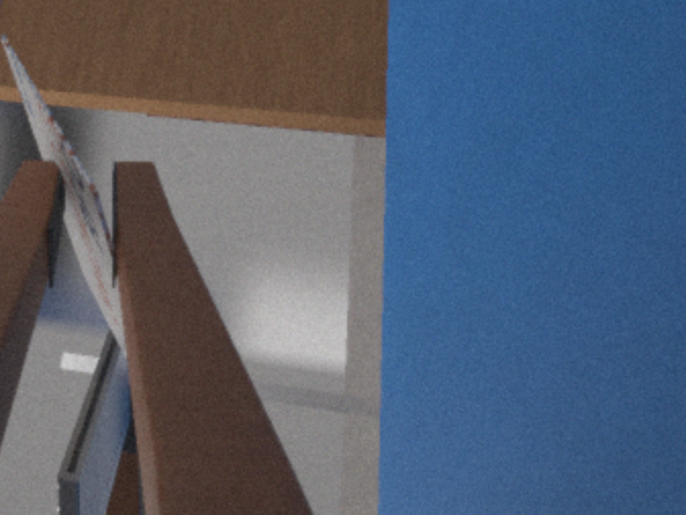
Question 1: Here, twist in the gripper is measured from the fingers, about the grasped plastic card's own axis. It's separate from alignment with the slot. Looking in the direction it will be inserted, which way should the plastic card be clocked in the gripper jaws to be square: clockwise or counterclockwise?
Clockwise
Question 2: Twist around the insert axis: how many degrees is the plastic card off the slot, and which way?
35°, counterclockwise
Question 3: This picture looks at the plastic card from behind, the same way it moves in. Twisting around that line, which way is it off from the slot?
Counterclockwise.
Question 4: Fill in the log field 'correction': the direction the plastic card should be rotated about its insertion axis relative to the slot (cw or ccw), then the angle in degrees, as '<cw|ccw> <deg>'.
cw 35
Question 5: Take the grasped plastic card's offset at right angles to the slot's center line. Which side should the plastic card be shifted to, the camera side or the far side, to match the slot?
The camera side, 4 mm.
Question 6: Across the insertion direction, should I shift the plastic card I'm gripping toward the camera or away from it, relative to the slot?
I should shift it toward the camera.
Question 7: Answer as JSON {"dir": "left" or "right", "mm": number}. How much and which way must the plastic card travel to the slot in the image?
{"dir": "left", "mm": 6}
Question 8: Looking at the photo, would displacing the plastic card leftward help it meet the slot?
Yes
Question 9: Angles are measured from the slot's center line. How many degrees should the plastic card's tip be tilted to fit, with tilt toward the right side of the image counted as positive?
-11°
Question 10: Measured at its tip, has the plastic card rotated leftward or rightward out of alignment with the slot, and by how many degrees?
Rightward, 11°
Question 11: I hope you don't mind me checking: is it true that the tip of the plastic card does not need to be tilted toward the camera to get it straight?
No
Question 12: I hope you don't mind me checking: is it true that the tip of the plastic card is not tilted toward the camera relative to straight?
Yes
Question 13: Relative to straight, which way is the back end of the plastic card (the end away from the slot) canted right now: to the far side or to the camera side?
Camera side
